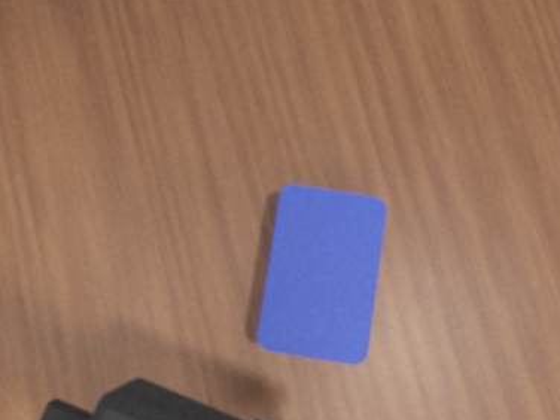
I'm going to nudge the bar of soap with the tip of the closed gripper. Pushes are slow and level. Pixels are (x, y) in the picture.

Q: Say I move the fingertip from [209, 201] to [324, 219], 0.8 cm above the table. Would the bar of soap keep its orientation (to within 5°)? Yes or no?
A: No

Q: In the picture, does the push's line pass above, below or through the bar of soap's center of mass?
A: Above it

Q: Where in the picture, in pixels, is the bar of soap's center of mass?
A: [320, 274]

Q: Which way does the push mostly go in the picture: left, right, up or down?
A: right
